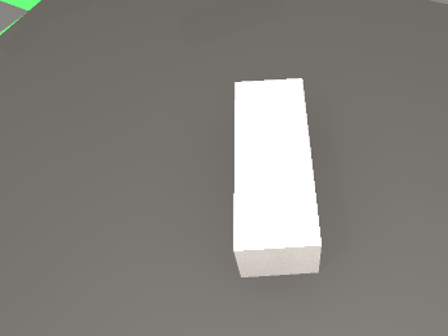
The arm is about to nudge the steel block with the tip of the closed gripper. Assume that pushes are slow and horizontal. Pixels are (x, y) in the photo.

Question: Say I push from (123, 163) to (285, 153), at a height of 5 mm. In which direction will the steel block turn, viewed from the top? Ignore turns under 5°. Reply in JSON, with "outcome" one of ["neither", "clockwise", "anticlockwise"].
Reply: {"outcome": "clockwise"}
